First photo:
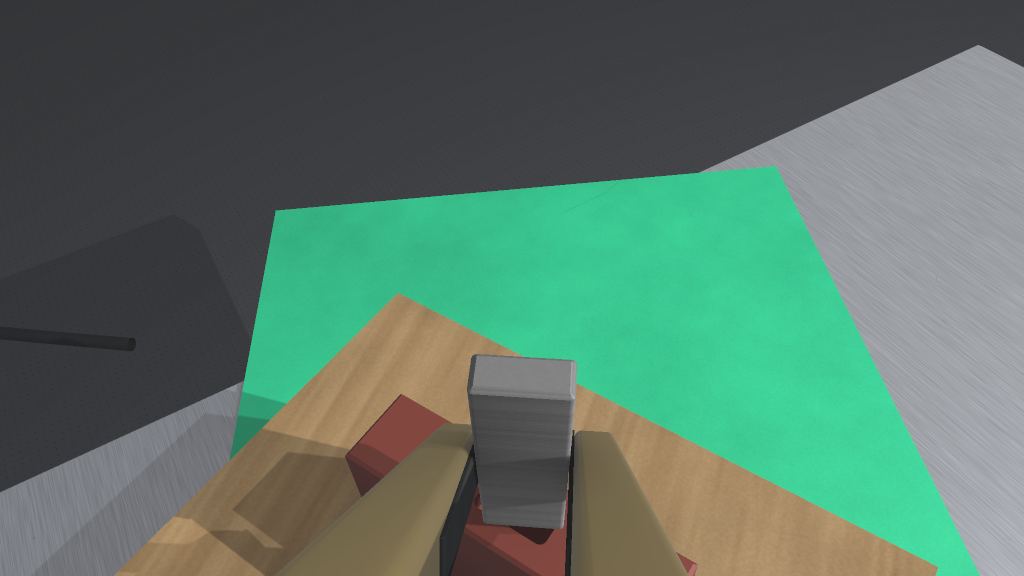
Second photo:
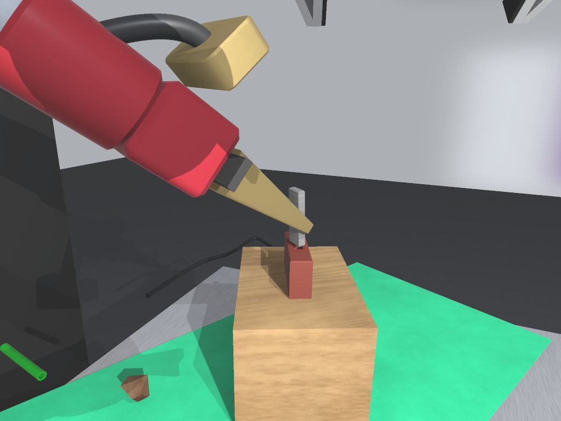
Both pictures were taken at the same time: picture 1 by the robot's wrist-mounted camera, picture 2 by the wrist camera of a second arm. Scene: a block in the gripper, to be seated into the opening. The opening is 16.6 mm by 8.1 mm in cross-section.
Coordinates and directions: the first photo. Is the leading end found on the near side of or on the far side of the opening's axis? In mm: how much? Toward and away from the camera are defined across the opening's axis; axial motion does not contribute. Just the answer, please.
near side, 2.0 mm

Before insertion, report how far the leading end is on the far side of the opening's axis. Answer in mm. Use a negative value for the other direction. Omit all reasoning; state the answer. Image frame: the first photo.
-2.0

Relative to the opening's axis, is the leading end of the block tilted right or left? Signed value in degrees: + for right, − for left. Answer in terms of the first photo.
-1

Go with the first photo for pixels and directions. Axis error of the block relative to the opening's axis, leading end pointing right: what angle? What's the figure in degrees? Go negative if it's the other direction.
-1

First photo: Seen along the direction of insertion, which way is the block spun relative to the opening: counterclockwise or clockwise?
It's spun counterclockwise.

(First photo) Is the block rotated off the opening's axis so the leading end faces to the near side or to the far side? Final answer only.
far side

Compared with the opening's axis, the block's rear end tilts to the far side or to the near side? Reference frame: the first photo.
near side
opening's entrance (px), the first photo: (517, 508)
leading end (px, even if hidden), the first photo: (524, 511)
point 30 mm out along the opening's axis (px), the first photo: (510, 425)
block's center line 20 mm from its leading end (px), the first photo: (523, 465)
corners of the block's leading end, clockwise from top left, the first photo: (490, 496), (560, 501), (559, 526), (487, 521)
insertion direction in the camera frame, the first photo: [0.05, 0.67, 0.74]
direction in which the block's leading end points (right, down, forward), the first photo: [0.02, 0.62, 0.79]
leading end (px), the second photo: (297, 243)
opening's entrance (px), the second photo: (297, 245)
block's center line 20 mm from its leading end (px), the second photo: (296, 222)
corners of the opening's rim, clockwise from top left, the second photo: (292, 242), (301, 242), (303, 249), (294, 249)
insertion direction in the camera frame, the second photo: [-0.01, 0.96, 0.29]
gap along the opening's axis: 2.8 mm
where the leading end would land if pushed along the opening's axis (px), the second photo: (297, 246)
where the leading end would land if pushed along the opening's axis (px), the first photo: (524, 517)

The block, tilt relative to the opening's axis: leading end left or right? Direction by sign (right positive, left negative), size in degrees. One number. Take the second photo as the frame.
2

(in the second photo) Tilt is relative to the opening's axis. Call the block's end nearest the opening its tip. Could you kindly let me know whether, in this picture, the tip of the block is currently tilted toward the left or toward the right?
The tip is tilted toward the right.
